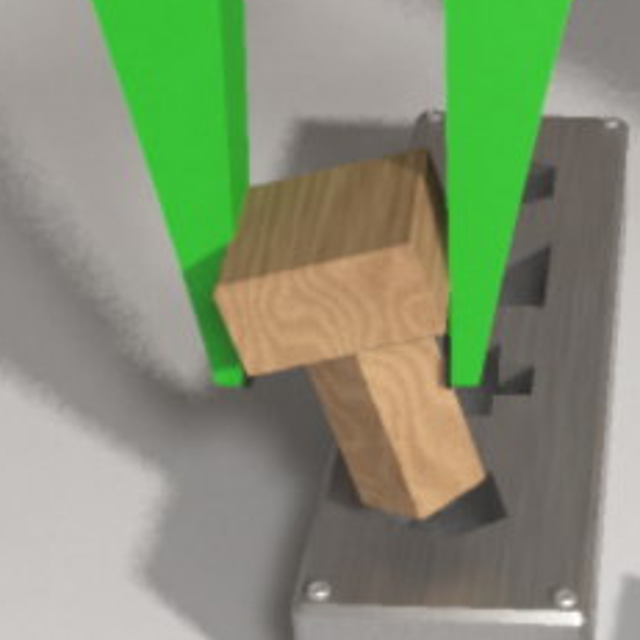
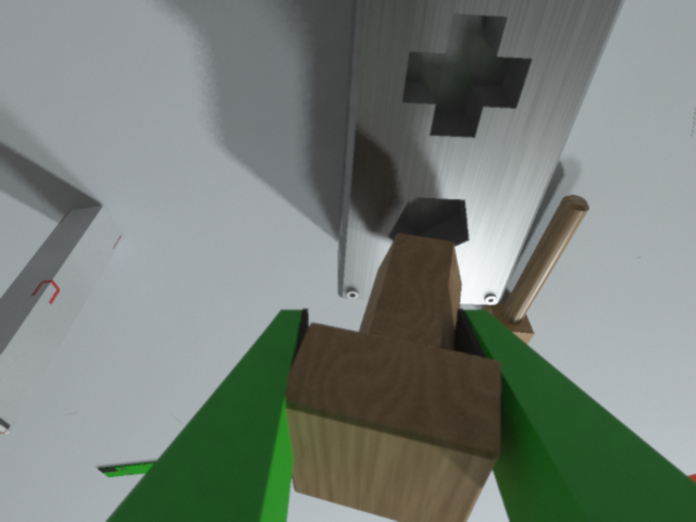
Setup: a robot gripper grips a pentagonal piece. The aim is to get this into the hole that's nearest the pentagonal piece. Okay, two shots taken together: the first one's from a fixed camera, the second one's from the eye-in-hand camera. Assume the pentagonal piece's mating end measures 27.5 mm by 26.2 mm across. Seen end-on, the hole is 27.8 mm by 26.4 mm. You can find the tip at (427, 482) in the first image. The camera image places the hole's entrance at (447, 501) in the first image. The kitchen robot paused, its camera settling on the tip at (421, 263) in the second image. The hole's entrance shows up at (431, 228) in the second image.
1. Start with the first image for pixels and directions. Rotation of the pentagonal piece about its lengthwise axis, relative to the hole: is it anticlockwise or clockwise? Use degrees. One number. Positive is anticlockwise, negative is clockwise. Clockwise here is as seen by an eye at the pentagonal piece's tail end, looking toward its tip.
3

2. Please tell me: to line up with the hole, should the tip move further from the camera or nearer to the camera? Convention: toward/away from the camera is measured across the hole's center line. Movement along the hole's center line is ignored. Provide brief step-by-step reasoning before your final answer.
The first image: tip at (427, 482), hole at (447, 501)
The second image: tip at (421, 263), hole at (431, 228)
Let g be the gap along the axis, d the offset away from the first image's camera, and s the offset to the right in the first image
s ≈ -4.4 mm
In the first image it looks 4.5 mm out along the axis: 0.78 g + 0.62 d = 4.5
In the second image it looks 10.3 mm out along the axis: 0.63 g - 0.76 d + 0.17 s = 10.3
Solving: g = 10.4 mm, d = -5.9 mm
Final answer: Further

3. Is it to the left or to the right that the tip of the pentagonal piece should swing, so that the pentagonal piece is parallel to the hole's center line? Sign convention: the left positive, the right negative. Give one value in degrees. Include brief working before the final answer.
Tip at (427, 482)
50 mm back along its center line: (354, 295)
If it were straight, that would be at (418, 289)
The difference has a component of 63.9 px to the left
At about 4.93 px/mm, that's 63.9 / 4.93 = 13.0 mm
Its tail end leans asin(13.0 / 50) = 15° that way, so its tip points to the right
Final answer: 15

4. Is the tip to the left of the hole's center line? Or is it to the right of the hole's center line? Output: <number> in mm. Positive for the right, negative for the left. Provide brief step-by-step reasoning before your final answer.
Tip at (427, 482), hole at (447, 501)
Gap along the axis ≈ 10.5 mm
Pushed straight in, it lands at (429, 519)
Its miss has a component of 19.7 px to the left
Scale that way ≈ 4.53 px/mm
Offset = 19.7 / 4.53 = 4.3 mm
Final answer: -4.3

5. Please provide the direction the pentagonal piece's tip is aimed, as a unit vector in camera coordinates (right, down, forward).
[0.22, 0.80, 0.55]

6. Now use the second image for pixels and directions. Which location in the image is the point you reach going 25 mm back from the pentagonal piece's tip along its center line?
(409, 321)

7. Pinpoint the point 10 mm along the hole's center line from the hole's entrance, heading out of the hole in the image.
(435, 247)

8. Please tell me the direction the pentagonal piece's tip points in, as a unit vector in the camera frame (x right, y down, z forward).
[0.26, -0.63, 0.73]

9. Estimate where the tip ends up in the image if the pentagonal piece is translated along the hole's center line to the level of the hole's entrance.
(417, 242)
